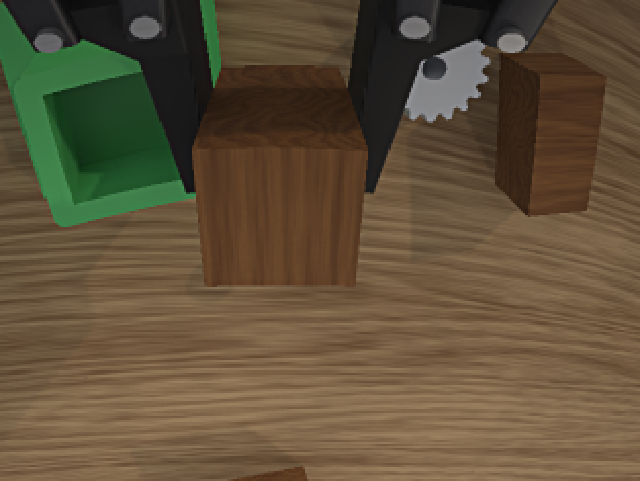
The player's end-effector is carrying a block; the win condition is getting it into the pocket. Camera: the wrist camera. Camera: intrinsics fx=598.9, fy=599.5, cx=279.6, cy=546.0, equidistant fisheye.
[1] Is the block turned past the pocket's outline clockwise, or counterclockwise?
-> clockwise
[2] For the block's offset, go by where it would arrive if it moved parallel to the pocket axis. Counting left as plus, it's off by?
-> -41.0 mm
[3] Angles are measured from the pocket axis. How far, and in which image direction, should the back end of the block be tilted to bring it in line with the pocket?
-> 11.8° to the right
